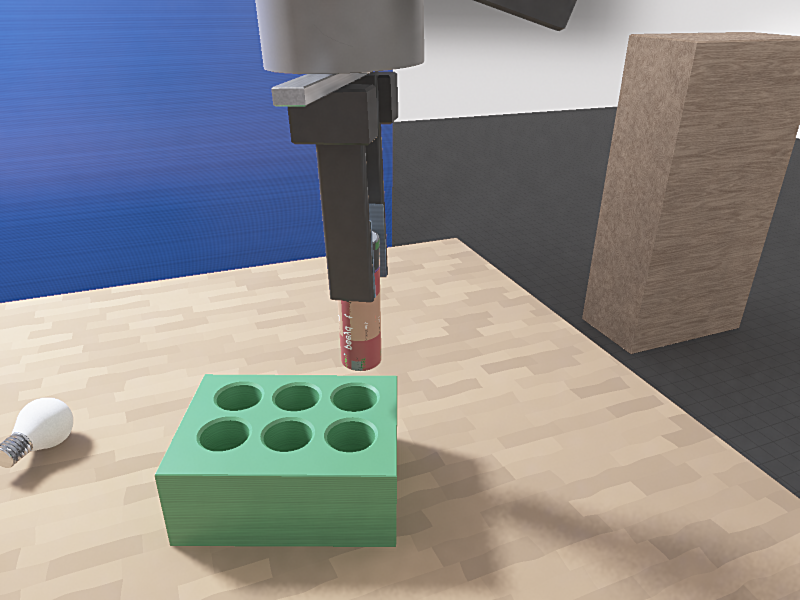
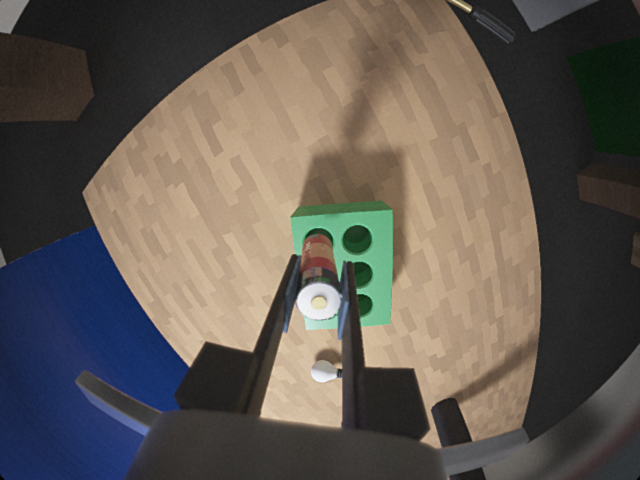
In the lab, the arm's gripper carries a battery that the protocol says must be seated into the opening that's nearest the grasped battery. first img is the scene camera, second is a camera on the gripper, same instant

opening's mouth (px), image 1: (355, 396)
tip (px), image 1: (361, 359)
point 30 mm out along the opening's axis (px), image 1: (353, 348)
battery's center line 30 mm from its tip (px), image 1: (359, 310)
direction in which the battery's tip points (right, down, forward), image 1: [0.00, 0.85, 0.52]
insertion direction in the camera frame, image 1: [-0.01, 0.89, 0.45]
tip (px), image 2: (317, 248)
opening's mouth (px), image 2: (318, 242)
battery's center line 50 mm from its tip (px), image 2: (318, 281)
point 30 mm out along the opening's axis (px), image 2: (316, 256)
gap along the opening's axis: 24.3 mm
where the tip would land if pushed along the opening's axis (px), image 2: (319, 237)
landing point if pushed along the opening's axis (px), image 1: (362, 397)
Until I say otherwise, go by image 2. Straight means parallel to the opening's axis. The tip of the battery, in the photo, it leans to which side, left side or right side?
left
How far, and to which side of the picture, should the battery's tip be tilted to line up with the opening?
4.4° to the right
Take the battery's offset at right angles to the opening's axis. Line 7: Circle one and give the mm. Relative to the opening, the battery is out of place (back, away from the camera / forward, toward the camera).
Forward, toward the camera, 3.9 mm
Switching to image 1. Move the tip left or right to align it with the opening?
left
